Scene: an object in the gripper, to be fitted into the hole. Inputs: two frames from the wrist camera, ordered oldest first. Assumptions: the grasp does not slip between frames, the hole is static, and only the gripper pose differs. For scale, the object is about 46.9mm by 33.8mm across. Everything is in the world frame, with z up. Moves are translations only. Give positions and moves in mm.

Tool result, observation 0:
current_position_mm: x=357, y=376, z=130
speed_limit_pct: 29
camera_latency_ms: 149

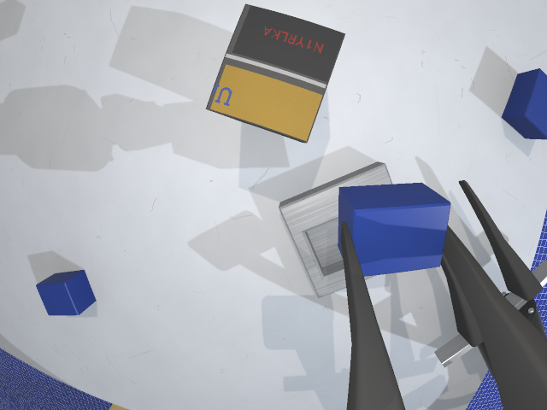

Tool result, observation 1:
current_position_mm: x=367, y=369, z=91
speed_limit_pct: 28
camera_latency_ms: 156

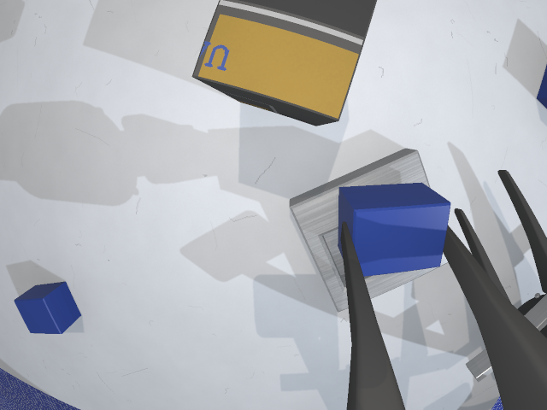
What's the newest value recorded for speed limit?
28%

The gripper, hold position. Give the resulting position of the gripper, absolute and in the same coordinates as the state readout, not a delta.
x=367, y=369, z=91
